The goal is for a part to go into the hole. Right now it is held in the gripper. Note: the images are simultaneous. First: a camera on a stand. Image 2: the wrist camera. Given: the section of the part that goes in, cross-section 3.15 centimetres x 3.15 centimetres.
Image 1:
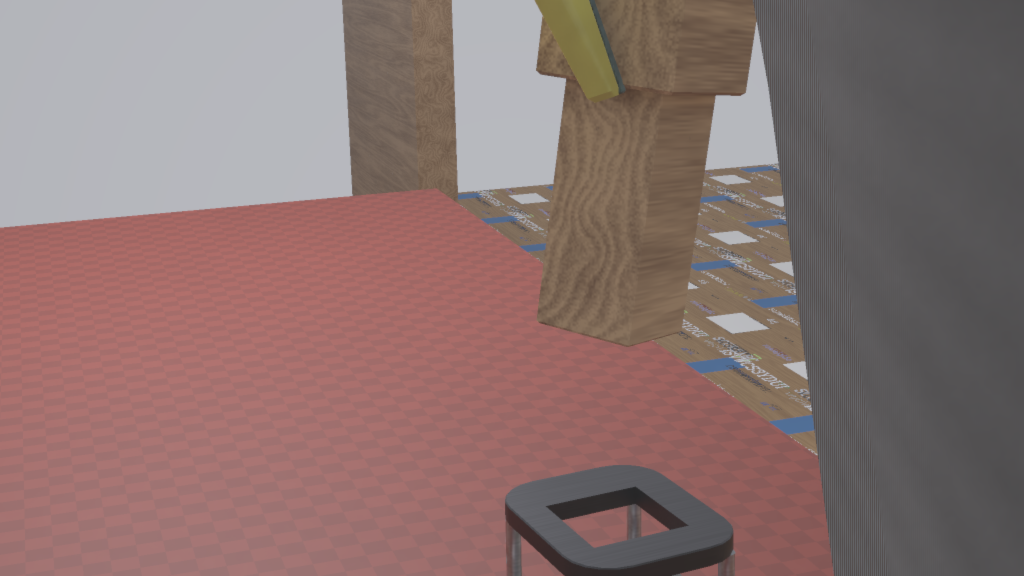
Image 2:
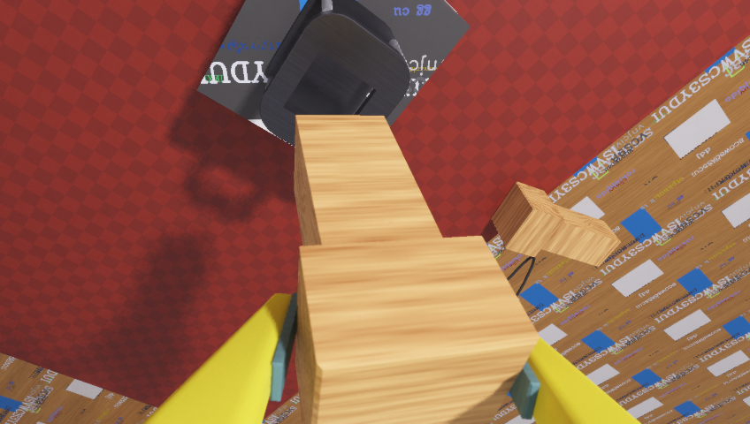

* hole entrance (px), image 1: (615, 515)
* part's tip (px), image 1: (609, 328)
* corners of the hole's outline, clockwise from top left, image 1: (545, 506), (635, 486), (688, 525), (594, 547)
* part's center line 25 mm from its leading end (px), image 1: (620, 245)
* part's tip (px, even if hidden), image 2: (336, 152)
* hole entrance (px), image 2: (329, 98)
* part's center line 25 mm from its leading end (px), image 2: (348, 192)
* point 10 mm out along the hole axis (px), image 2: (330, 107)
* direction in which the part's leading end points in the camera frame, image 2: [-0.21, -0.65, 0.73]
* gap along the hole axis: 59.2 mm
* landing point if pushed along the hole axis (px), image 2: (332, 93)
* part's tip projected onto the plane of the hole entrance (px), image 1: (609, 511)
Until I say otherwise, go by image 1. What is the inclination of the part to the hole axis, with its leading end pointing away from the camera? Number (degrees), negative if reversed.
-4.5
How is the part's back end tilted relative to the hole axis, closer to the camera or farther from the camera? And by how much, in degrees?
4.5° farther
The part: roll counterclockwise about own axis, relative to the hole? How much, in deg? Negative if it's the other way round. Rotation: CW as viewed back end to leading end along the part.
+30.1
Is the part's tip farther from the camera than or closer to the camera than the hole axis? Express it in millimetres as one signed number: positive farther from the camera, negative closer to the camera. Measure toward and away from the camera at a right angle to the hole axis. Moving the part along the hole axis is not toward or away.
+2.7
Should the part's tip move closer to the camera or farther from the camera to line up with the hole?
closer
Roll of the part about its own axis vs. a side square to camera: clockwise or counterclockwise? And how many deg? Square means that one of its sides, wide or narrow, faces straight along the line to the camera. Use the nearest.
29.3° clockwise
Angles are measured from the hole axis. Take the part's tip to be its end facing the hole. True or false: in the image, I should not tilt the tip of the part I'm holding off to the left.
True
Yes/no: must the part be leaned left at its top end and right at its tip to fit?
yes
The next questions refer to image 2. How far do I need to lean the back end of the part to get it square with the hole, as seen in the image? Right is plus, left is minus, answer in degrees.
-7.2°
